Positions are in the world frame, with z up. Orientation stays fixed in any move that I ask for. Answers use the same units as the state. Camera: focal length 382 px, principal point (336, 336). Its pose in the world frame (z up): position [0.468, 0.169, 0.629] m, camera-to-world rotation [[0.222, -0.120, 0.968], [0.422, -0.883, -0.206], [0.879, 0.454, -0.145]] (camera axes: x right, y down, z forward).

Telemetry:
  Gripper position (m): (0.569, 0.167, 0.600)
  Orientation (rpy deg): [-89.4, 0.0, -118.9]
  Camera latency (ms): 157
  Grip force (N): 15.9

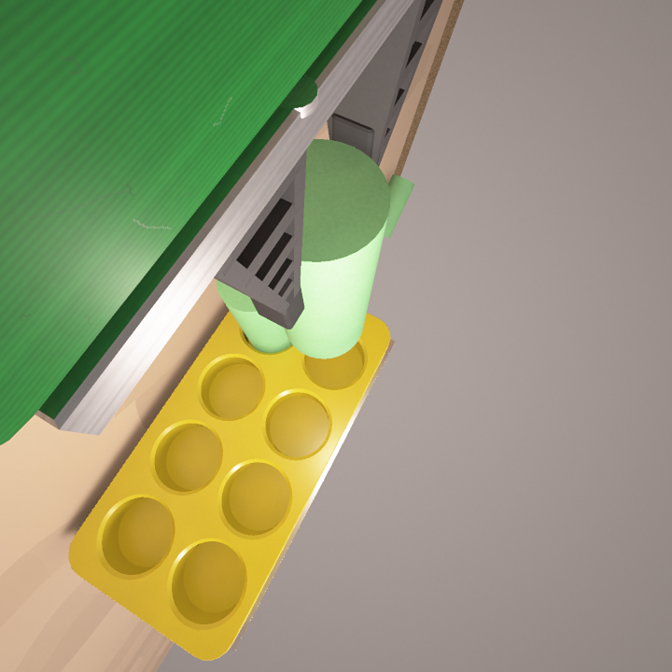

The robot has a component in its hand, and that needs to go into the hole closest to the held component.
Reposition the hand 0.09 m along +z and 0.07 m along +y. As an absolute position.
(0.569, 0.237, 0.690)

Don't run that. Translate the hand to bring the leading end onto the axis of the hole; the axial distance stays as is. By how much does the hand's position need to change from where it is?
(0.003, 0.005, 0.002)

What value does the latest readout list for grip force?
15.9 N
